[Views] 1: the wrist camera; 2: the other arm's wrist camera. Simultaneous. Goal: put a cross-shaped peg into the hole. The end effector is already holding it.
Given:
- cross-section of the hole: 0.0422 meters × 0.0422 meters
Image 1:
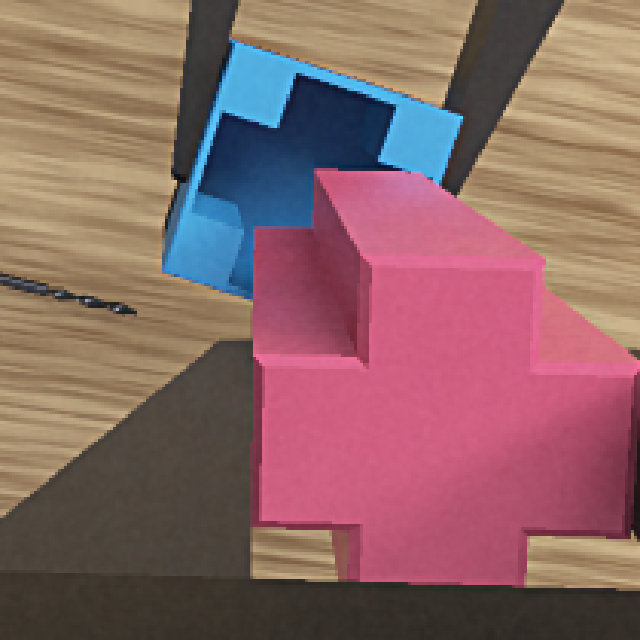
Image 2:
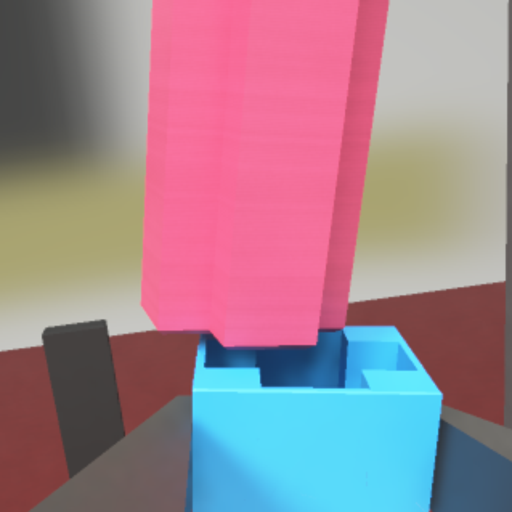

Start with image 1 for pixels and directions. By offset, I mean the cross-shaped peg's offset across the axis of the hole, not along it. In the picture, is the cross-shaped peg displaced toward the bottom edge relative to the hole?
Yes
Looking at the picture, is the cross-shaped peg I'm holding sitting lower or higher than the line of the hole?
lower
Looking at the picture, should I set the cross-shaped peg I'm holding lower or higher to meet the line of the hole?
higher
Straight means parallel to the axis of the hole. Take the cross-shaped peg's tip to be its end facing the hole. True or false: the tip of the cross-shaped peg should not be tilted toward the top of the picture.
False
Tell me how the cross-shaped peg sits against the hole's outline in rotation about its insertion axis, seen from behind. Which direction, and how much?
Counterclockwise, 16 degrees
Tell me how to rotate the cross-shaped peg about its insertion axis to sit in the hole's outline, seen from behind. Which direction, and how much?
Clockwise, 16 degrees
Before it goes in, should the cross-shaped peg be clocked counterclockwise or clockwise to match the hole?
clockwise
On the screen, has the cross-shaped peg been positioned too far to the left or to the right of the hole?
It has been positioned too far to the right.
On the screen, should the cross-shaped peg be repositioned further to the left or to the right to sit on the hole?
It should be repositioned further to the left.
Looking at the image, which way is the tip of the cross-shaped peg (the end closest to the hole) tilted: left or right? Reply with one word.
right
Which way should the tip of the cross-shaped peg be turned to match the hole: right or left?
Left
